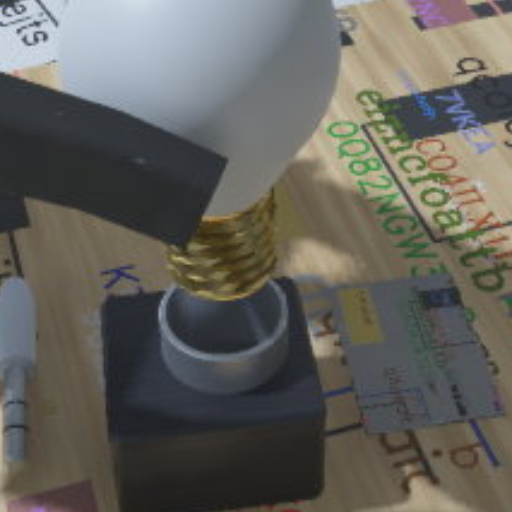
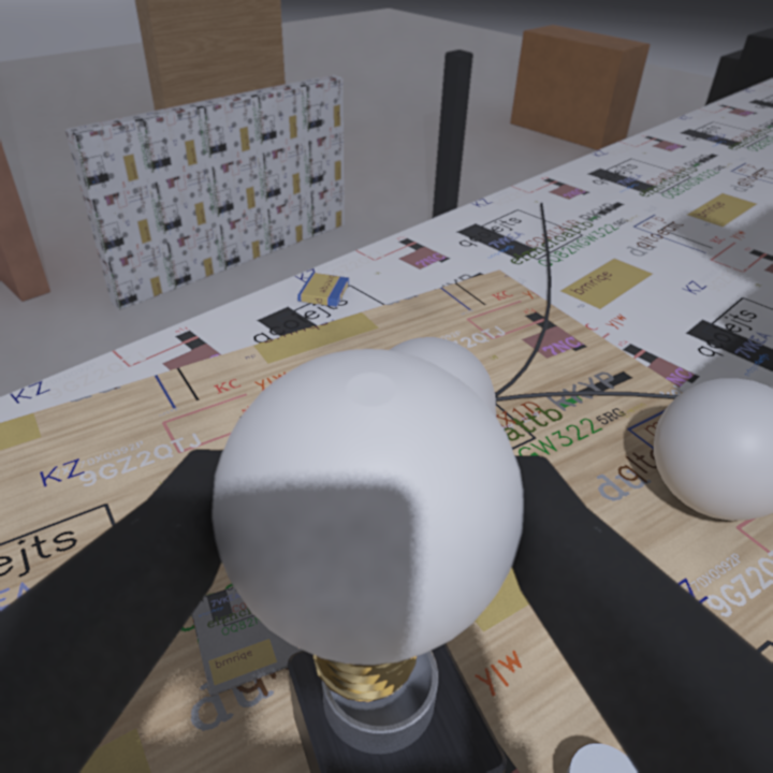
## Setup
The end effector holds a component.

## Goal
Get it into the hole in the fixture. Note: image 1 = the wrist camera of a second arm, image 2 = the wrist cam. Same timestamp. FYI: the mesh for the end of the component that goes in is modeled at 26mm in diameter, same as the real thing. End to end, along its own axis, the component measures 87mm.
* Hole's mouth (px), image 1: (223,309)
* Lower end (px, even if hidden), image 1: (223,262)
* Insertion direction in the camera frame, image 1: [0.02, 0.78, 0.62]
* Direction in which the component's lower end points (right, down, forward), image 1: [0.07, 0.79, 0.61]
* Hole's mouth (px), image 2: (380,672)
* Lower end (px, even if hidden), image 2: (365,651)
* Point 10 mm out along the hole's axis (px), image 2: (381,652)
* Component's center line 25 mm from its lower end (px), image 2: (366,597)
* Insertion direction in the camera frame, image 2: [-0.03, 0.78, 0.62]
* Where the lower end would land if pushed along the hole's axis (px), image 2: (365,674)
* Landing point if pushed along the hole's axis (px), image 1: (225,297)
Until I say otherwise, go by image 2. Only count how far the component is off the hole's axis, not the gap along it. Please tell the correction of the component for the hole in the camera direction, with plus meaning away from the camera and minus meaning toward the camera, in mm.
+0.7 mm
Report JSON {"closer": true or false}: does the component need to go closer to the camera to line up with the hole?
{"closer": false}
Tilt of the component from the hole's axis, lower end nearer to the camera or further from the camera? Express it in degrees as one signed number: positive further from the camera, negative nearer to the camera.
3
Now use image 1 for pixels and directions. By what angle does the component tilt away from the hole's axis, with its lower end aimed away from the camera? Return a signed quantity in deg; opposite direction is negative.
-1
